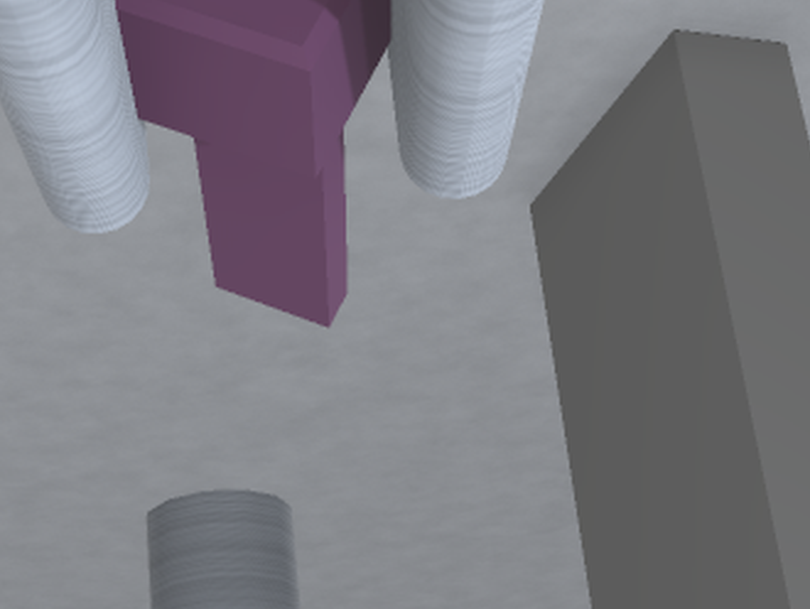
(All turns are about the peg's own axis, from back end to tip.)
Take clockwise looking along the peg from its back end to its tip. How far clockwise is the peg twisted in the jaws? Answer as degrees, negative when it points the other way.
29
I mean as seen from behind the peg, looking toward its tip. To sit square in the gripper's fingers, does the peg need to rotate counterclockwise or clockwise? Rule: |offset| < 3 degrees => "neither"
Counterclockwise
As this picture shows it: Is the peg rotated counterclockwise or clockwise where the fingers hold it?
Clockwise
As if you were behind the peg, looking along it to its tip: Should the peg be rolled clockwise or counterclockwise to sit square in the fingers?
Counterclockwise
